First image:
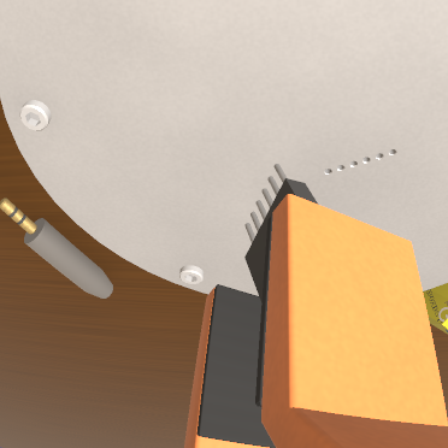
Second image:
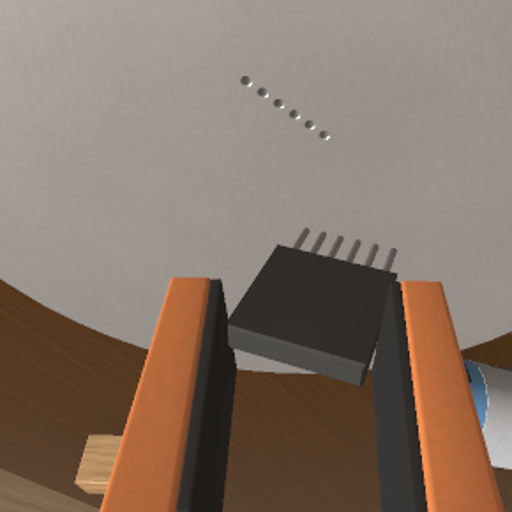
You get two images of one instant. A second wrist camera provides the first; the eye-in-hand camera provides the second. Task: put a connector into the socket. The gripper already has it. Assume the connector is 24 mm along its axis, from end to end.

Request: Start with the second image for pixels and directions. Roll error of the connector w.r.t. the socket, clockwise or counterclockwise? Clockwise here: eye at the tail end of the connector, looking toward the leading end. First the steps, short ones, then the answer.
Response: Across its leading end, its midline runs from (304, 230) to (395, 251)
Matched to the socket, that would run from (315, 207) to (381, 272)
So it's rolled about 38° counterclockwise
=> Counterclockwise
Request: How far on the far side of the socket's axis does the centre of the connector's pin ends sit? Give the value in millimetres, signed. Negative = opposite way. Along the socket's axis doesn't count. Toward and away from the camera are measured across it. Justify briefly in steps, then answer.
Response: The second image: leading end at (349, 240), socket at (286, 109)
The first image: leading end at (261, 196), socket at (360, 162)
Let g be the gap along the axis, d the offset away from the second image's camera, and s the offset to the right in the second image
s ≈ 9.1 mm
In the second image it looks 16.5 mm out along the axis: 0.57 g + 0.82 d - 0.09 s = 16.5
In the first image it looks 3.3 mm out along the axis: 0.67 g - 0.49 d + 0.56 s = 3.3
Solving: g = 8.5 mm, d = 15.2 mm
=> 15.2
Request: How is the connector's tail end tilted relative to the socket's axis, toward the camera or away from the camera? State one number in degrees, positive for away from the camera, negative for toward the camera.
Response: -13
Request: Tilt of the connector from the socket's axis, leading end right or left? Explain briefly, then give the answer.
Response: Leading end at (349, 240)
20 mm back along its center line: (303, 333)
If it were straight, that would be at (350, 365)
The difference has a component of 48.9 px left
At about 8.59 px/mm, that's 48.9 / 8.59 = 5.7 mm
Its tail end leans asin(5.7 / 20) = 17° that way, so its leading end points right
=> Right
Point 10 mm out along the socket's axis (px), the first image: (365, 201)
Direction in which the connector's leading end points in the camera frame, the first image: [-0.32, -0.63, 0.71]
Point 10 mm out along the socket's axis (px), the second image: (281, 159)
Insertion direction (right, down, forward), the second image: [0.06, -0.78, 0.62]
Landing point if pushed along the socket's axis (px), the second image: (348, 198)
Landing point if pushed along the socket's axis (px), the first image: (263, 164)
